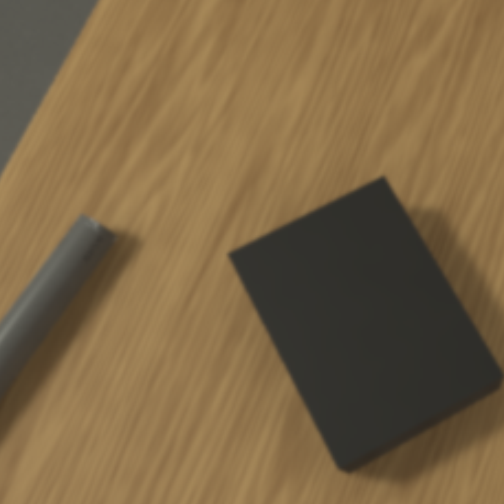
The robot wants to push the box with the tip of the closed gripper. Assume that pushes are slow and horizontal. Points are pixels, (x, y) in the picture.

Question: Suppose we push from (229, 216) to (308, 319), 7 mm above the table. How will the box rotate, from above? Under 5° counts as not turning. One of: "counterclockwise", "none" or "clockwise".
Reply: counterclockwise
